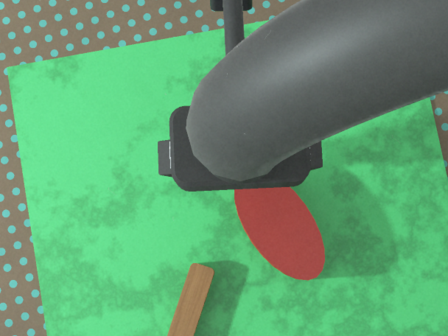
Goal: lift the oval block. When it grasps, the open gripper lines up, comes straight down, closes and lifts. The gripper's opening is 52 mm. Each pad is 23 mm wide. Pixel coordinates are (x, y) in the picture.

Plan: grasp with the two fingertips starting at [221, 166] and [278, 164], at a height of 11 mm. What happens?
It slips out as the fingers close.
